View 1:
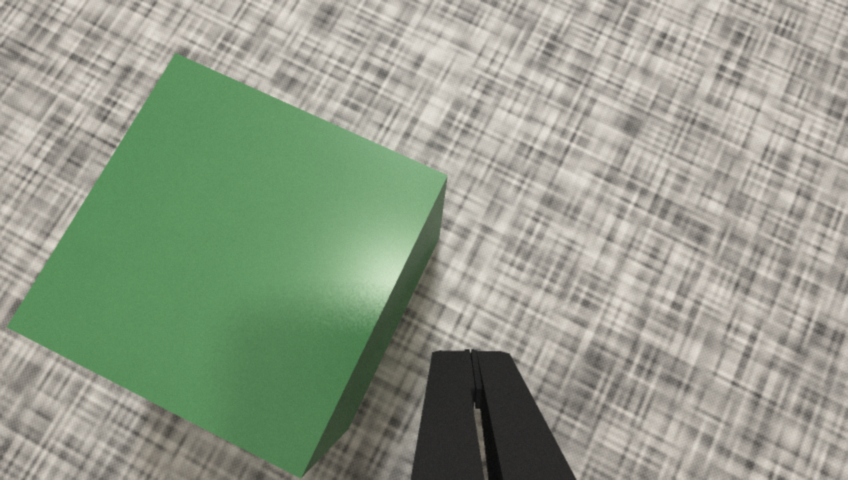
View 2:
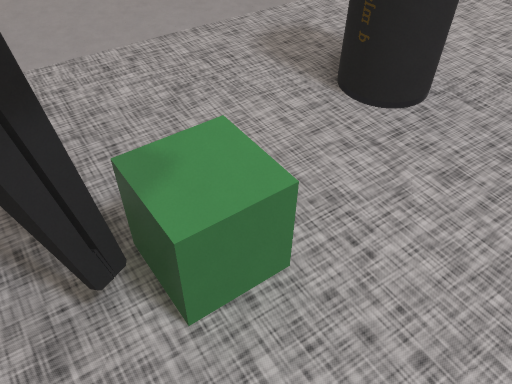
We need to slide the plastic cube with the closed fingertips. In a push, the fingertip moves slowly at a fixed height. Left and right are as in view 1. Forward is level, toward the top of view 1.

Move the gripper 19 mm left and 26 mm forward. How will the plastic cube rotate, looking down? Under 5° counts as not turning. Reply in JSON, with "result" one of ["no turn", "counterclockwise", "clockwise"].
{"result": "counterclockwise"}

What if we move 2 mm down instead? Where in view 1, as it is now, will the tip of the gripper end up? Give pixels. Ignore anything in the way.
[469, 358]
